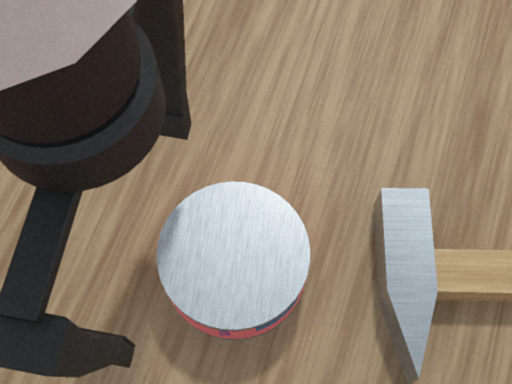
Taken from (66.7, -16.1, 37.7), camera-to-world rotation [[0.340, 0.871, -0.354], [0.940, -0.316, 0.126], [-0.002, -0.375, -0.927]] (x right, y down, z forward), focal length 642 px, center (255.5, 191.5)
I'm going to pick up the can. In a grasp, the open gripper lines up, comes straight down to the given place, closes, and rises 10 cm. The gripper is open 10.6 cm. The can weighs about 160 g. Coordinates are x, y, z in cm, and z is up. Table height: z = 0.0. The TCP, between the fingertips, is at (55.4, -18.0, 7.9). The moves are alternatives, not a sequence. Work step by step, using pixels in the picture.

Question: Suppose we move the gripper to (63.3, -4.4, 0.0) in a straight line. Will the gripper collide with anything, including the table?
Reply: Path of the gripper's tip: (141, 232) to (425, 319)
Height above the table: 7.9 cm to 0.0 cm
After 12.2 cm, a finger hits the hammer at (382, 193).
Answer: Yes.

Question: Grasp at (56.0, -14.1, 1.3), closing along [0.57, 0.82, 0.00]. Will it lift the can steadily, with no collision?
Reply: Open fingertips: (140, 234) and (314, 278)
Their height above the table: 1.3 cm
Way in: clear.
The fingers overlap it by 2.2 cm from their tips.
Width at the pads: 8.4 cm
Once gripped, the pads press on it head-on.
Weight: about 160 g
Center of mass: (234, 261), 0.3 cm horizontally from the middle of where it's gripped
The pads can hold that.
Answer: Yes

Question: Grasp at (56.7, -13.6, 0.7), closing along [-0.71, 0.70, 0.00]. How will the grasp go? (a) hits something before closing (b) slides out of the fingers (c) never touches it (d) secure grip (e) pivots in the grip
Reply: Open fingertips: (198, 348) and (275, 191)
Their height above the table: 0.7 cm
Way in: clear.
The fingers overlap it by 2.8 cm from their tips.
Width at the pads: 8.4 cm
Once gripped, the pads press on it head-on.
Weight: about 160 g
Center of mass: (234, 261), 0.2 cm horizontally from the middle of where it's gripped
The pads can hold that.
Answer: d

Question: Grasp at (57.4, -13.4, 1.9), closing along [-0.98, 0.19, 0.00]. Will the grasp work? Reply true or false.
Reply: Open fingertips: (232, 186) and (260, 364)
Their height above the table: 1.9 cm
Way in: clear.
The fingers overlap it by 1.6 cm from their tips.
Width at the pads: 8.4 cm
Once gripped, the pads press on it head-on.
Weight: about 160 g
Center of mass: (234, 261), 0.5 cm horizontally from the middle of where it's gripped
The pads can hold that.
Answer: true

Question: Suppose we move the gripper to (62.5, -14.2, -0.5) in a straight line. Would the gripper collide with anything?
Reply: Path of the gripper's tip: (141, 232) to (263, 366)
Height above the table: 7.9 cm to -0.5 cm
After 6.1 cm, a finger hits the can at (211, 213).
Answer: Yes.
